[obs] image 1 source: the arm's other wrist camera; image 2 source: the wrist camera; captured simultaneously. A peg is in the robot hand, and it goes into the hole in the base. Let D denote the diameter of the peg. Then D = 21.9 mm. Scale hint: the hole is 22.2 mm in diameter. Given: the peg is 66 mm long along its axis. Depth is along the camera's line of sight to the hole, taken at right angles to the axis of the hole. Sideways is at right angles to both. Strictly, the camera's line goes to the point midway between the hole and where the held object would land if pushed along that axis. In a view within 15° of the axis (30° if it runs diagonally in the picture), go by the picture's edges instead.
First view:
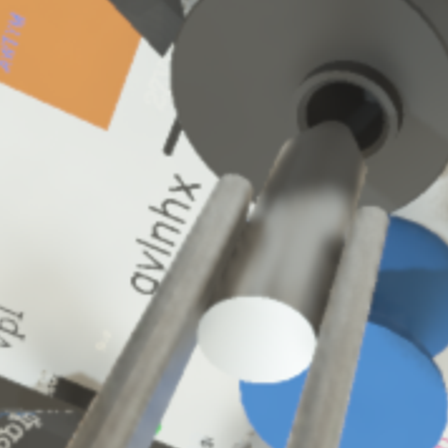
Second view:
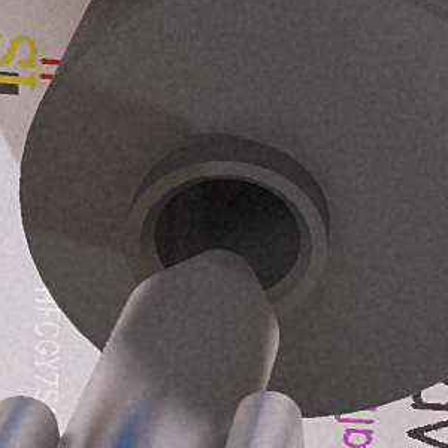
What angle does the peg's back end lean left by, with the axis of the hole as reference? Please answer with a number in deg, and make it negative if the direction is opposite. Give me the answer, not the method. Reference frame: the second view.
6
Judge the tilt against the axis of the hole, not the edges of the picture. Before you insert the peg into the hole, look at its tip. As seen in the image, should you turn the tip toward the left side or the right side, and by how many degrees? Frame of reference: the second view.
The left side, 6 degrees
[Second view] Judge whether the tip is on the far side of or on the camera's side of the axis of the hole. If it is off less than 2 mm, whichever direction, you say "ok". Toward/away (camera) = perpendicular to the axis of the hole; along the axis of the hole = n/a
ok
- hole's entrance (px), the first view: [342, 121]
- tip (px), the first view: [333, 137]
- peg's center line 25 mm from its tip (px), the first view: [310, 198]
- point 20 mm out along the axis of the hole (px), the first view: [320, 161]
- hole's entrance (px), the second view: [226, 246]
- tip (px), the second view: [221, 279]
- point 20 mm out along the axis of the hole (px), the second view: [209, 328]
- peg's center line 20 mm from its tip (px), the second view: [188, 363]
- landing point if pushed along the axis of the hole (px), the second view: [227, 246]
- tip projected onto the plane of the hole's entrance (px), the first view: [342, 121]
